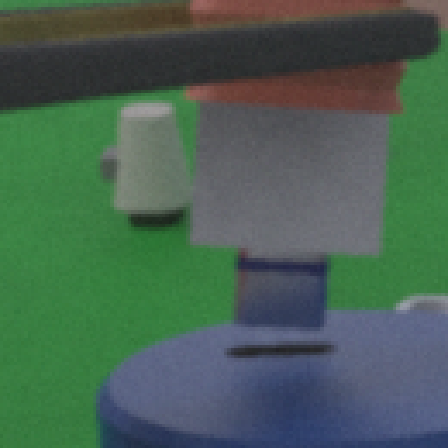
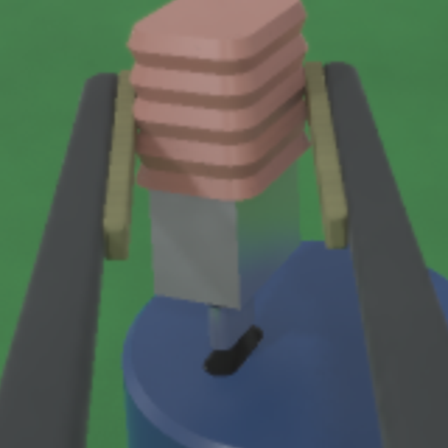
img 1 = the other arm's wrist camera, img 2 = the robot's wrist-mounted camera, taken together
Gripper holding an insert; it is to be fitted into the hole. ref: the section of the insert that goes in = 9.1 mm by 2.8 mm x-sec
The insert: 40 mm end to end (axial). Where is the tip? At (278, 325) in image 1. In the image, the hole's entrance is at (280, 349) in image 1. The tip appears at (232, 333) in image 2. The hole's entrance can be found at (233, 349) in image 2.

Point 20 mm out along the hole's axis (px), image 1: (270, 148)
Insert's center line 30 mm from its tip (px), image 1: (299, 17)
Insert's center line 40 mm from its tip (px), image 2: (218, 15)
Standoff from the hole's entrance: 2 mm
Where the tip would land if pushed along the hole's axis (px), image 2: (233, 350)
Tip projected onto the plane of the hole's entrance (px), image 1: (279, 349)
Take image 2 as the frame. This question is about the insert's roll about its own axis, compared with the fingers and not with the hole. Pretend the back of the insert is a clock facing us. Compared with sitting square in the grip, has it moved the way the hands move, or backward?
It has moved the way the hands move, 26.0°.
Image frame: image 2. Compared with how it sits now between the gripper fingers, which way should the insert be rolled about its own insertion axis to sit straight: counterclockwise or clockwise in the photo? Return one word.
counterclockwise
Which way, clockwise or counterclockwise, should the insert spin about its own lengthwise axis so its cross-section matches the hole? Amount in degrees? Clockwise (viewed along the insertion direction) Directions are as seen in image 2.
Clockwise, 1.9°
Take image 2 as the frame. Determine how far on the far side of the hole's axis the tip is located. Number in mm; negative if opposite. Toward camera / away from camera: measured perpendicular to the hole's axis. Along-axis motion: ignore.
0
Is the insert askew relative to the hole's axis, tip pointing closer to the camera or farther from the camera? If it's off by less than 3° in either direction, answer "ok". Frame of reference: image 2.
Closer
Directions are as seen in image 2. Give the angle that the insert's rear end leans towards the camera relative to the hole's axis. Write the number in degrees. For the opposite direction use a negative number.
-7.4
